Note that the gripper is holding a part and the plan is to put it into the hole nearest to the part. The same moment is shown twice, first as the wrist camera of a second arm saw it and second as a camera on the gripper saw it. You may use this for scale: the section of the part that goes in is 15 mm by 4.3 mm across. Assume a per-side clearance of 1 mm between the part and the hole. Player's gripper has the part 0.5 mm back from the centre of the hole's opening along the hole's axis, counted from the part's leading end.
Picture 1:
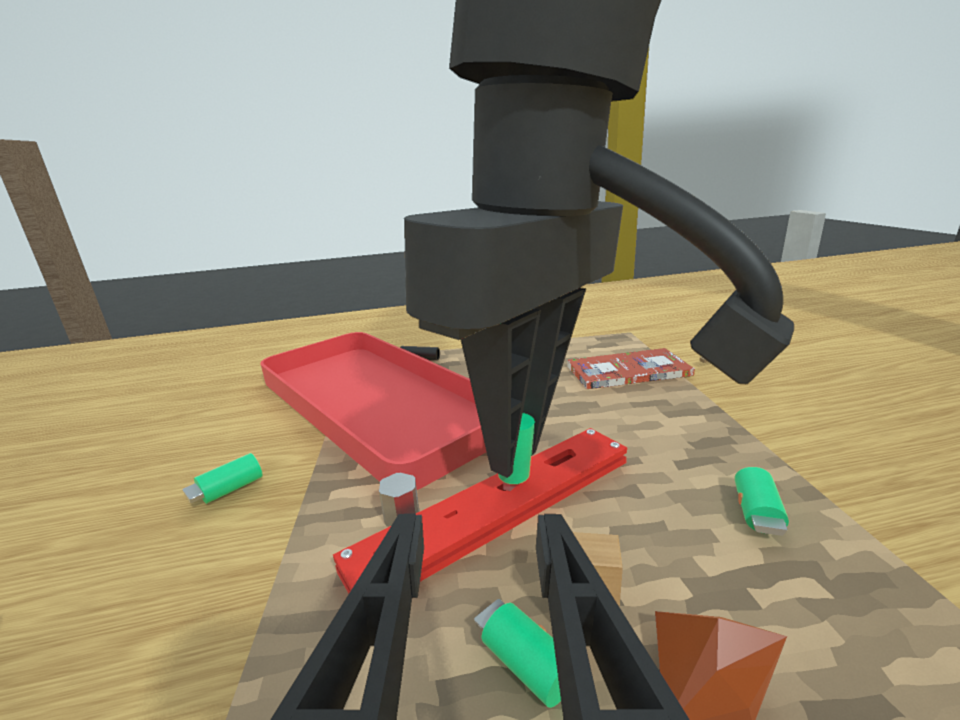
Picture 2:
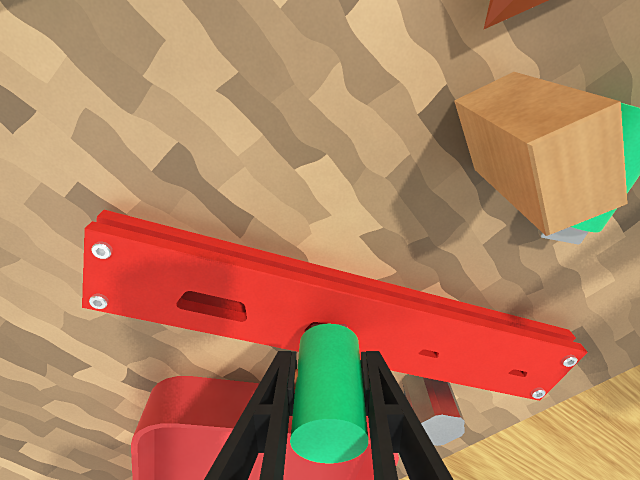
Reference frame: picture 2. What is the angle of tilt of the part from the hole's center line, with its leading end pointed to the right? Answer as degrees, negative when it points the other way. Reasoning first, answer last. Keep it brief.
Leading end at [329, 328]
30 mm back along its center line: [329, 400]
If it were straight, that would be at [334, 405]
The difference has a component of 5.0 px to the left
At about 3.53 px/mm, that's 5.0 / 3.53 = 1.4 mm
Its tail end leans asin(1.4 / 30) = 3° that way, so its leading end points to the right
Answer: +3
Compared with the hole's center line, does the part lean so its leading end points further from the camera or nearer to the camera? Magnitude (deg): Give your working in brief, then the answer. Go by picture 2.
Leading end at [329, 328]
30 mm back along its center line: [329, 400]
If it were straight, that would be at [334, 405]
The difference has a component of 5.3 px nearer to the camera
At about 2.2 px/mm, that's 5.3 / 2.2 = 2.4 mm
Its tail end leans asin(2.4 / 30) = 5° that way, so its leading end points further from the camera
Answer: 5° further
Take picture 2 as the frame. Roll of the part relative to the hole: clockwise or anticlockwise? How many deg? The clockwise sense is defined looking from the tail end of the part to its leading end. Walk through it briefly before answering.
Across its leading end, its midline runs from [309, 328] to [348, 328]
Matched to the hole, that would run from [310, 323] to [347, 333]
So it's rolled about 19° anticlockwise
Answer: 19° anticlockwise
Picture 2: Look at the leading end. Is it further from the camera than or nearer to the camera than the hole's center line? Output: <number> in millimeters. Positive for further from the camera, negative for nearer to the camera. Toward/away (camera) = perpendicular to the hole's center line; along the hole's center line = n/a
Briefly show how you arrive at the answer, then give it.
Picture 2: leading end at [329, 328], hole at [328, 331]
Picture 1: leading end at [513, 484], hole at [510, 484]
Let g be the gap along the axis, d the offset away from picture 2's camera, and s the offset to the right in picture 2
s ≈ 0.3 mm
In picture 2 it looks -1.0 mm out along the axis: 0.71 g + 0.7 d = -1.0
In picture 1 it looks 1.5 mm across the axis (right is positive): -0.86 d - 0.51 s = 1.5
Solving: g = 0.5 mm, d = -1.9 mm
Answer: -1.9
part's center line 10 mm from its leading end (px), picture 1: [514, 470]
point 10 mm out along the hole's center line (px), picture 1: [509, 469]
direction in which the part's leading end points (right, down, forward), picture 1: [-0.04, 0.92, 0.40]
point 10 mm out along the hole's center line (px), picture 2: [330, 353]
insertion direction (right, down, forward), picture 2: [-0.05, -0.51, 0.86]
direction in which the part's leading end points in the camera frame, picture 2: [0.00, -0.44, 0.90]
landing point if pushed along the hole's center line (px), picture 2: [329, 327]
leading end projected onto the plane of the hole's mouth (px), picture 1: [513, 485]
